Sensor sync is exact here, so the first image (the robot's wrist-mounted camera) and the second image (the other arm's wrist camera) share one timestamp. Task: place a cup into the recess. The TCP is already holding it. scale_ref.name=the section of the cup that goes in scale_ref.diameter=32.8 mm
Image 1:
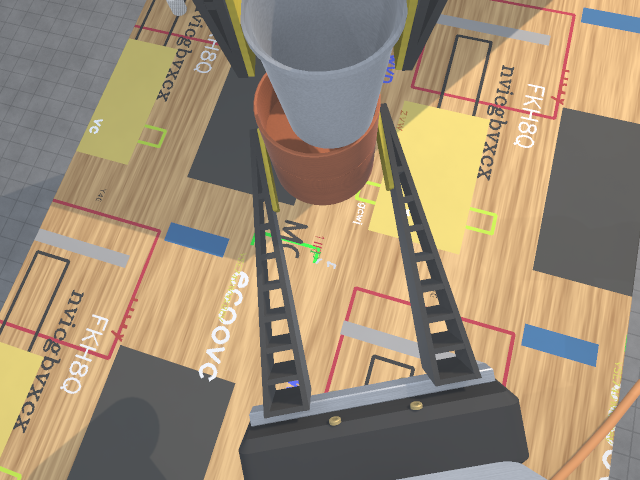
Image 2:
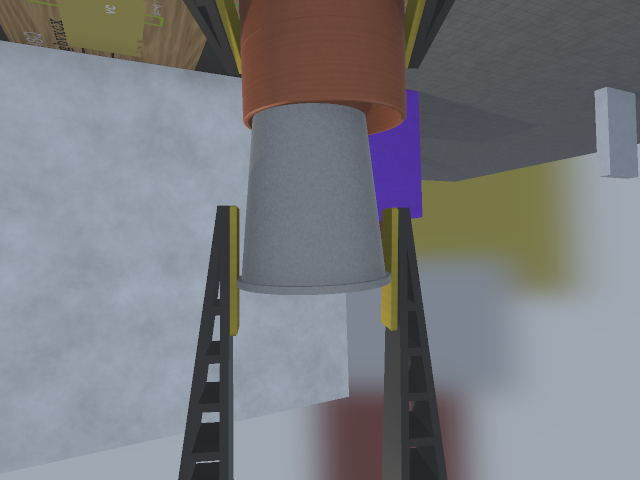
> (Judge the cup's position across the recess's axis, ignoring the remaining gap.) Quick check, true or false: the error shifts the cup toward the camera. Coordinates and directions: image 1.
True
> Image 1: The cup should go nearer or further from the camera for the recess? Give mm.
Further, 5.6 mm.
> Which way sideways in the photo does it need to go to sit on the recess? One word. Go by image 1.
left
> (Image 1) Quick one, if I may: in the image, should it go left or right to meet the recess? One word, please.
left
